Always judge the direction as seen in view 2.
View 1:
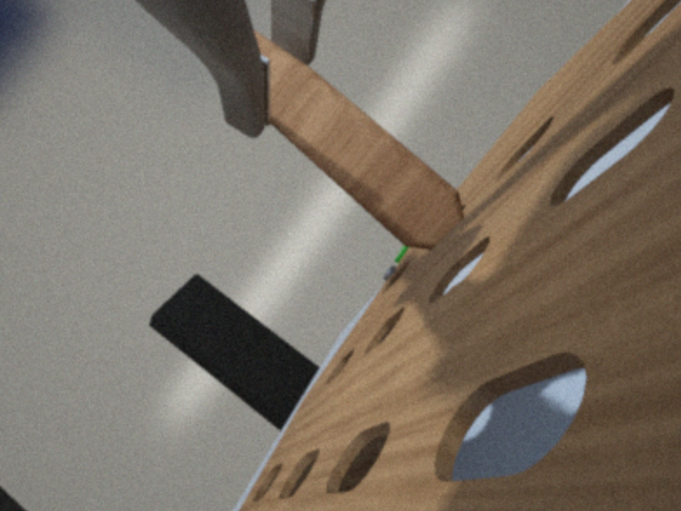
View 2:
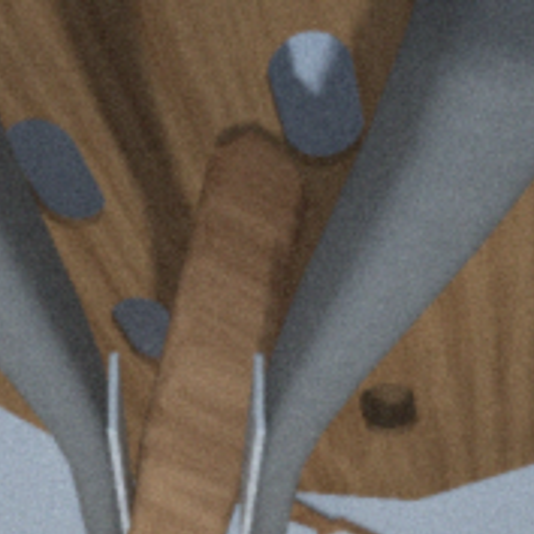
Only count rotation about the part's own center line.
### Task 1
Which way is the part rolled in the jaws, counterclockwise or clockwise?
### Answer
clockwise
